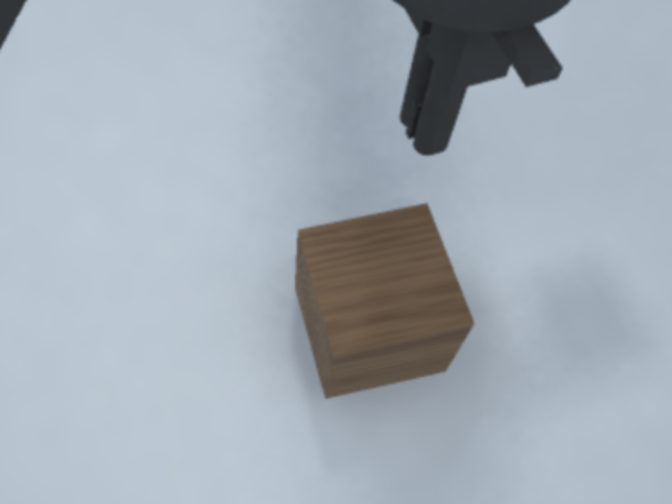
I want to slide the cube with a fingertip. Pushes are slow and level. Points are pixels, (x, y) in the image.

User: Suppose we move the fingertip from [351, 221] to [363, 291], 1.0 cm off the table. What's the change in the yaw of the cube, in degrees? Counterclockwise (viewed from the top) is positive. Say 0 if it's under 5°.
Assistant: 0

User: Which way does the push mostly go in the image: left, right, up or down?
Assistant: down
